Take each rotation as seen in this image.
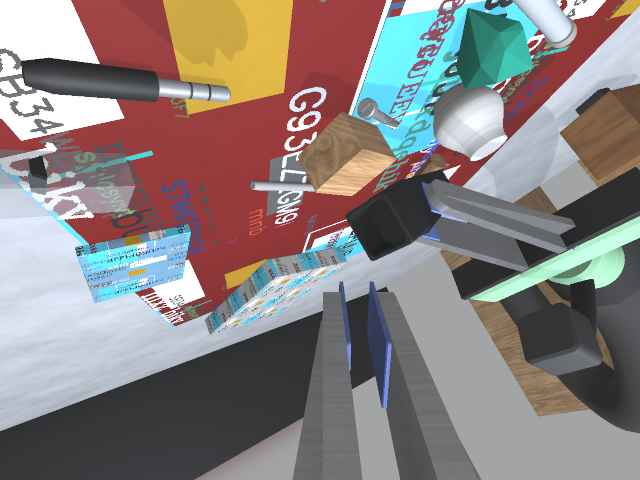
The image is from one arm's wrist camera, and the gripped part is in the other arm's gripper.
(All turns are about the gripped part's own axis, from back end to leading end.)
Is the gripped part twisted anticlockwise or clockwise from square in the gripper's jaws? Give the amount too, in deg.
clockwise, 9 degrees
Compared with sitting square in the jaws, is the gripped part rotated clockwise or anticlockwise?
clockwise
